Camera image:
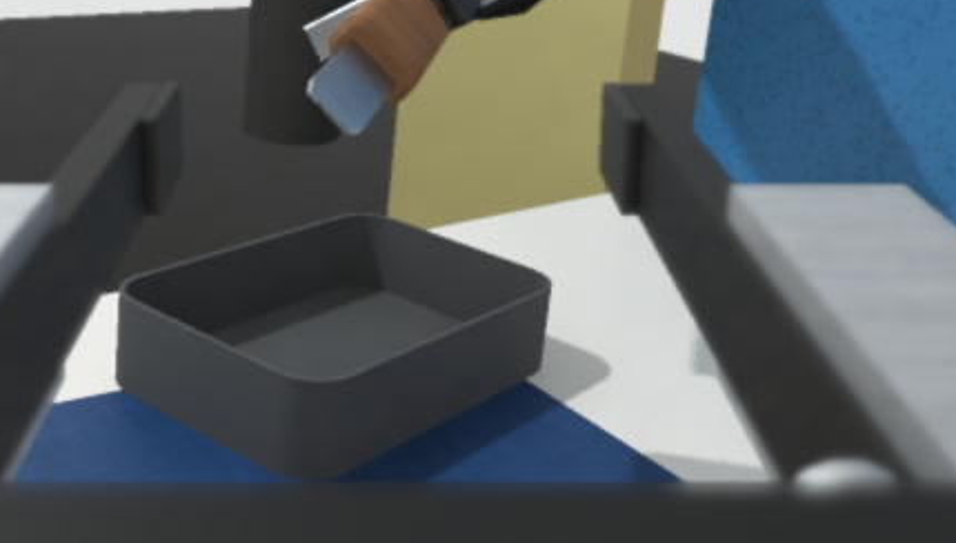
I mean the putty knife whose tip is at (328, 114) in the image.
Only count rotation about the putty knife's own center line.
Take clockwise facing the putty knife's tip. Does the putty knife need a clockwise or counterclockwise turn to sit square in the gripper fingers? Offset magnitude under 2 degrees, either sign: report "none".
Clockwise
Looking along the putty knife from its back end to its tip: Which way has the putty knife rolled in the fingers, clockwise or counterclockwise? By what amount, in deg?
16.8 degrees clockwise
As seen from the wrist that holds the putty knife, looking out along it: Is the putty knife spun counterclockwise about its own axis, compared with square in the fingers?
No
